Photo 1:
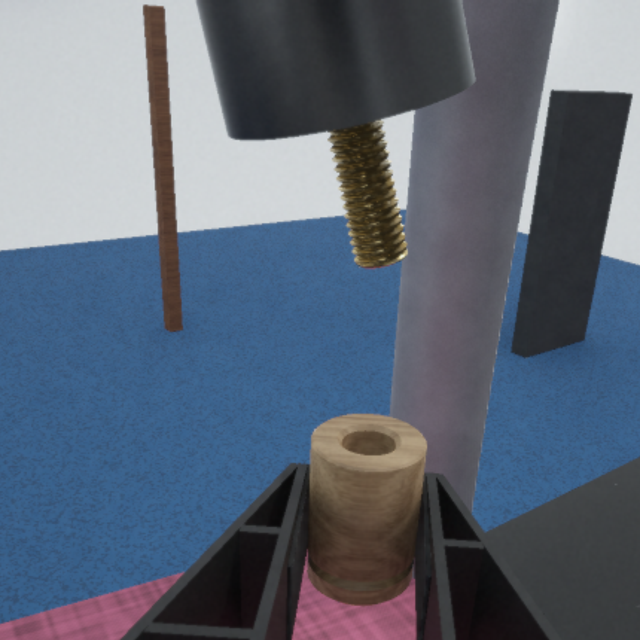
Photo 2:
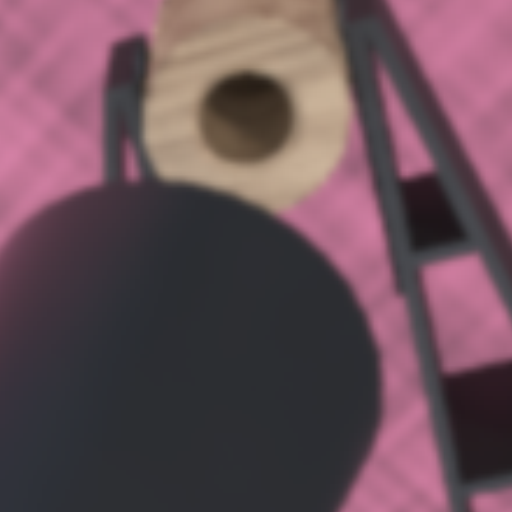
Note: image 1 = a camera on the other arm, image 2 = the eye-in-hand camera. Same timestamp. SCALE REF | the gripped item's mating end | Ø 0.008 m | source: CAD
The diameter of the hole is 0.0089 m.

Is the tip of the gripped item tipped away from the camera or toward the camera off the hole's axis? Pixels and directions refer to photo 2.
toward
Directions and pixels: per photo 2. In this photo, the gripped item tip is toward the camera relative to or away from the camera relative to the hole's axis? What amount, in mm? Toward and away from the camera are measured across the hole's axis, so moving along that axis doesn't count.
0 mm
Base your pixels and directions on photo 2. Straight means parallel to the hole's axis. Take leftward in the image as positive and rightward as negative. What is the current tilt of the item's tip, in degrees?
-14.2°
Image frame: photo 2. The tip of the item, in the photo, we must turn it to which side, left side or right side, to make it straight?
left
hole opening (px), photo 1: [369, 439]
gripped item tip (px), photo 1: [382, 258]
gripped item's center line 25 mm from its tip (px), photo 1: [343, 70]
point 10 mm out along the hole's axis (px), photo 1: [373, 383]
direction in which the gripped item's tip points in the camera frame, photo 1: [0.19, 0.83, 0.53]
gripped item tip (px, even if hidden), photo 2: [243, 244]
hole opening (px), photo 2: [246, 121]
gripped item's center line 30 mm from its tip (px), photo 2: [138, 436]
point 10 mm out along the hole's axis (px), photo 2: [245, 158]
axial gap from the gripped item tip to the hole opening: 30 mm
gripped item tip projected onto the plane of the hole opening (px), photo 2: [245, 124]
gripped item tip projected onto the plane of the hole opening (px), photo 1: [368, 440]
